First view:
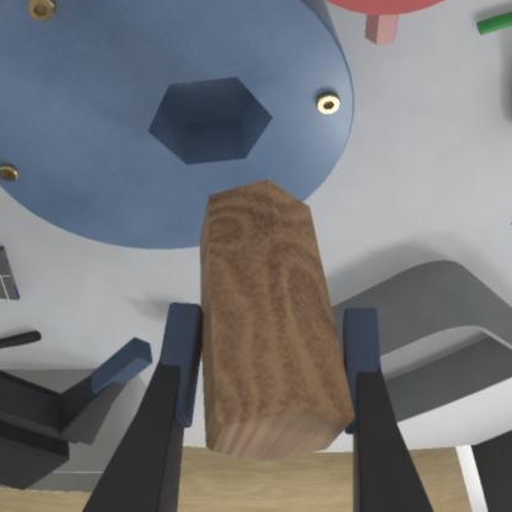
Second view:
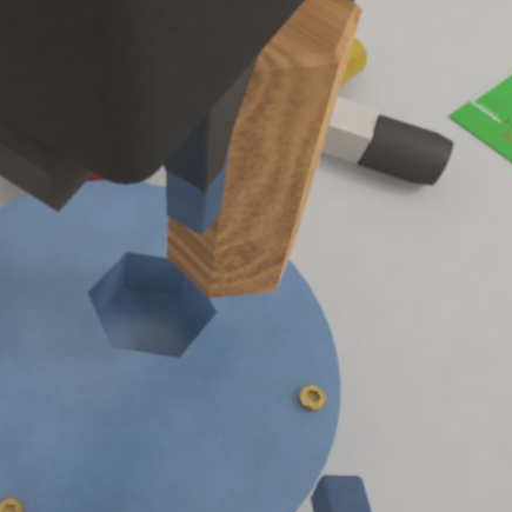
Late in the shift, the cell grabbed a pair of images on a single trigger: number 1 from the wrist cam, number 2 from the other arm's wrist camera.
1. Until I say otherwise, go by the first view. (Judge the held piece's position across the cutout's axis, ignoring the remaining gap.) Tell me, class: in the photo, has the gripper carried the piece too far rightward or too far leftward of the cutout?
It has carried it too far rightward.
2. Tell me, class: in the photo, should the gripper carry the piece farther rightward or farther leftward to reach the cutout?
It should carry it farther leftward.
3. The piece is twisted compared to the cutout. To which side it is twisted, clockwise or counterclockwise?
Counterclockwise
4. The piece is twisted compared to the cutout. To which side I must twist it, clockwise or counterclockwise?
Clockwise
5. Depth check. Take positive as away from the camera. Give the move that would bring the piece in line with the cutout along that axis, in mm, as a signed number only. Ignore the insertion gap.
-12
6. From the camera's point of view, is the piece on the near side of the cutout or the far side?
The far side.
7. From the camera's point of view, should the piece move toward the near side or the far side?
Toward the near side.
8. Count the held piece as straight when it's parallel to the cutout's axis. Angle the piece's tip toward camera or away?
toward
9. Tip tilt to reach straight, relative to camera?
7.4° toward the camera.
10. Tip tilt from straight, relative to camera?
7.4° away from the camera.
